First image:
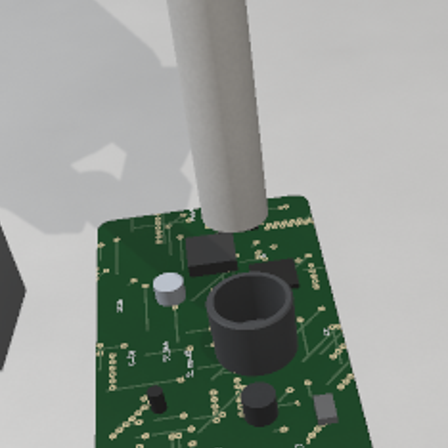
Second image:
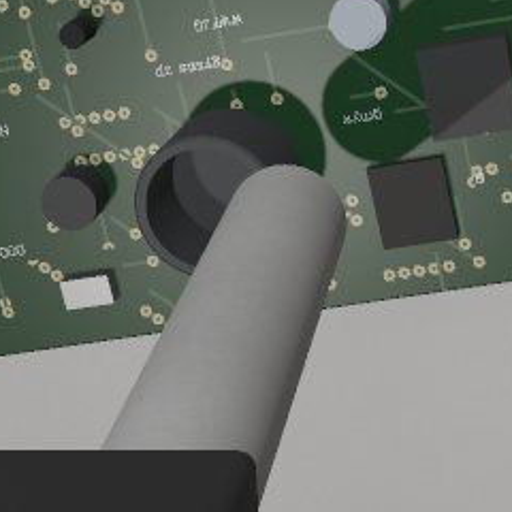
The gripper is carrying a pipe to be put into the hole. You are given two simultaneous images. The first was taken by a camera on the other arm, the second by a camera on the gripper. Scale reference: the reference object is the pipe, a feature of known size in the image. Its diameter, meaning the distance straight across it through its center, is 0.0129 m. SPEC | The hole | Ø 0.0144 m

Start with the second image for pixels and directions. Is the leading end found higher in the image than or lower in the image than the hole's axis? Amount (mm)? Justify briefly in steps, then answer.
Leading end at (287, 222), hole at (207, 209)
Gap along the axis ≈ 11.4 mm
Pushed straight in, it lands at (308, 192)
Its miss has a component of 19.8 px up in the image
Scale that way ≈ 8.39 px/mm
Offset = 19.8 / 8.39 = 2.4 mm
Answer: Higher, 2.4 mm
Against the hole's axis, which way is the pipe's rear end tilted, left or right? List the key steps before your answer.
Leading end at (287, 222)
50 mm back along its center line: (213, 398)
If it were straight, that would be at (166, 397)
The difference has a component of 46.8 px right
At about 11.53 px/mm, that's 46.8 / 11.53 = 4.1 mm
Its rear end leans asin(4.1 / 50) = 5° that way, so its leading end points left
Answer: Right
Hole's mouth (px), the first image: (249, 298)
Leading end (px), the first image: (235, 214)
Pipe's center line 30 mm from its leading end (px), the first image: (214, 61)
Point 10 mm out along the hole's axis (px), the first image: (243, 258)
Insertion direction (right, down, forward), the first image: [0.05, 0.65, 0.76]
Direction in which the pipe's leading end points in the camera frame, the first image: [0.05, 0.71, 0.70]
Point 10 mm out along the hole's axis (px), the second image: (185, 236)
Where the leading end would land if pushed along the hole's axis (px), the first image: (242, 260)
